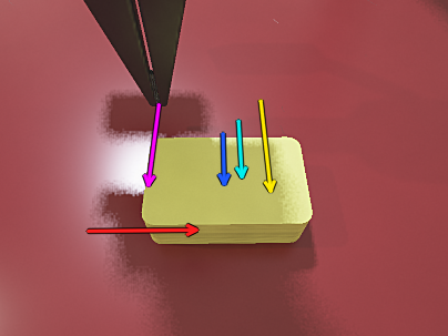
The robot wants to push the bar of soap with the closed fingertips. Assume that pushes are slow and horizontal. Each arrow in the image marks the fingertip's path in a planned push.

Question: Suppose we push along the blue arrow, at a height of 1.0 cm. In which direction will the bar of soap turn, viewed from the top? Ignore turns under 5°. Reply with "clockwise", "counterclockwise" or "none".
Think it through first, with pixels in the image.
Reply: The push goes from (223, 133) to (224, 183).
In the image, it goes mostly down.
The center of mass is at (225, 189).
The push's line passes through the center of mass.
Pushing down, through the center of mass, slides it with almost no turn.
Answer: none
